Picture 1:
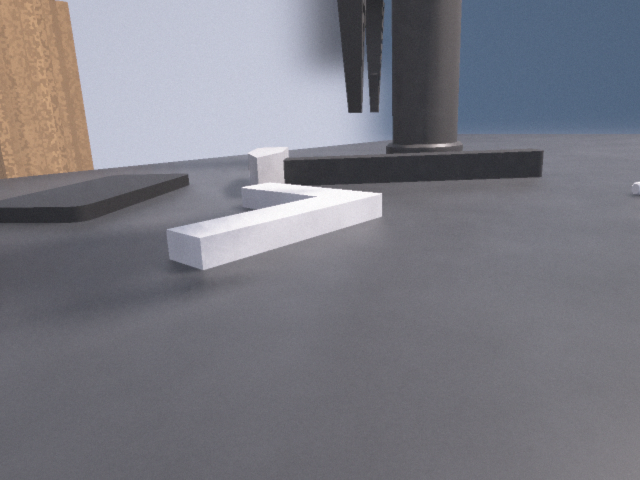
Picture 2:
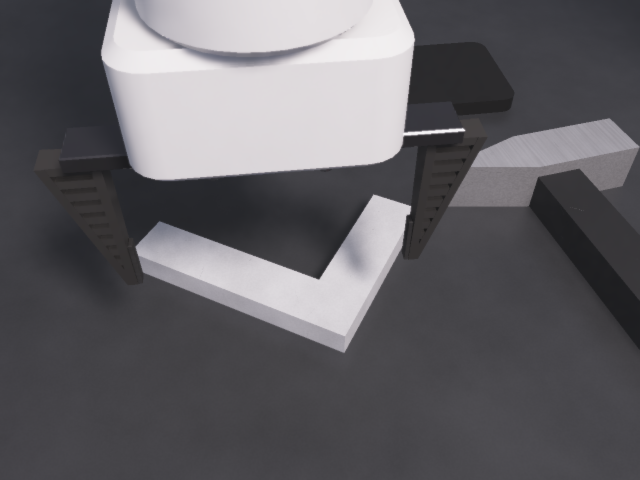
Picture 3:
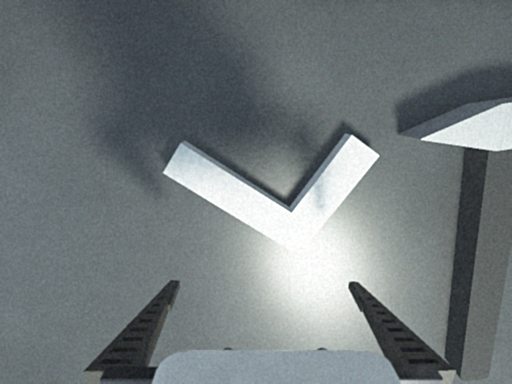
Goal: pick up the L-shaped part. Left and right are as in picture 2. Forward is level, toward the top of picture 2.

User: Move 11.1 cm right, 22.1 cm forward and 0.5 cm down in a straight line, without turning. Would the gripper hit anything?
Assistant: No
